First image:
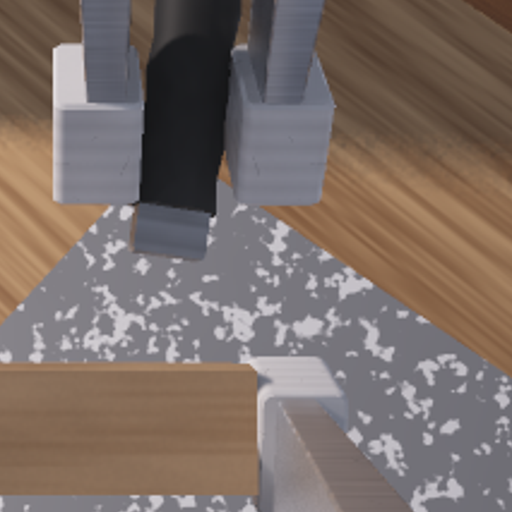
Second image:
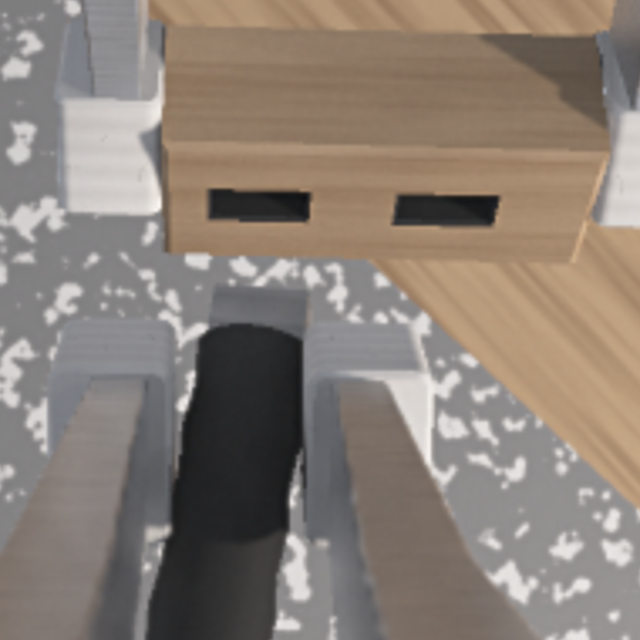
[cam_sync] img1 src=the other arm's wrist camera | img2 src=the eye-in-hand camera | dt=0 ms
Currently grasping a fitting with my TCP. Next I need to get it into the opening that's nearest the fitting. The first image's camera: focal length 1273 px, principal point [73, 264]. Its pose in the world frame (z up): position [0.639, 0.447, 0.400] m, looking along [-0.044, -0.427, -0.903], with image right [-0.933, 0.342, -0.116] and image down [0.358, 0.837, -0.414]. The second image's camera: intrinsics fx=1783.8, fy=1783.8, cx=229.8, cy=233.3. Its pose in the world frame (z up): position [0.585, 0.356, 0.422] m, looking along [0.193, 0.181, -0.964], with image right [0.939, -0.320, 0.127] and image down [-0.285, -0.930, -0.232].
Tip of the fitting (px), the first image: [166, 256]
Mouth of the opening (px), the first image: [168, 363]
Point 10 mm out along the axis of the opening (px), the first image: [168, 287]
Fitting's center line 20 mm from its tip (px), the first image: [185, 104]
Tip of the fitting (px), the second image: [264, 298]
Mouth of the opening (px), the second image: [258, 206]
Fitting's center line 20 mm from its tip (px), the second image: [233, 481]
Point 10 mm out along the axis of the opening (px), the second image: [257, 286]
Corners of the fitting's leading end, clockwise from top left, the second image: [217, 283], [307, 290], [310, 312], [222, 305]
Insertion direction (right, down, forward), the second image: [0.02, -0.83, 0.56]
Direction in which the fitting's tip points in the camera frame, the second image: [0.15, -0.83, 0.54]
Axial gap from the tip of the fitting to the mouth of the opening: 13.9 mm
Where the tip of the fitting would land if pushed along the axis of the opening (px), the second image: [265, 184]
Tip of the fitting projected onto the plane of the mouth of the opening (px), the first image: [166, 363]
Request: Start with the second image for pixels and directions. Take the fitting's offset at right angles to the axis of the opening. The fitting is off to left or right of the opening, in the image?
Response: Right
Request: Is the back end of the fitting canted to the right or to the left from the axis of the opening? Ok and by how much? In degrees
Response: 8 degrees left
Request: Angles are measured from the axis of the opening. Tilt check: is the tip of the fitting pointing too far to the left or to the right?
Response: right
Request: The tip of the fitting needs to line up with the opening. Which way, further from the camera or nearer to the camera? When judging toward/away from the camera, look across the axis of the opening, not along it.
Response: Further
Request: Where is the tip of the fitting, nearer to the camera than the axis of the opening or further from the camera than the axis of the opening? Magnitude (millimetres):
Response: 3.9 mm nearer
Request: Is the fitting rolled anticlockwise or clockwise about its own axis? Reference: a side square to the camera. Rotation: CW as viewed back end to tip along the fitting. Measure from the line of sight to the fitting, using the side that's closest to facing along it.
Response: Anticlockwise
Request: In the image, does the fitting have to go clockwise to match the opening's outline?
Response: Yes.
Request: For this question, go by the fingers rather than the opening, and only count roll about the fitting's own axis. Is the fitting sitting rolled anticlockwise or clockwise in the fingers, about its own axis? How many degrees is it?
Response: 6 degrees anticlockwise
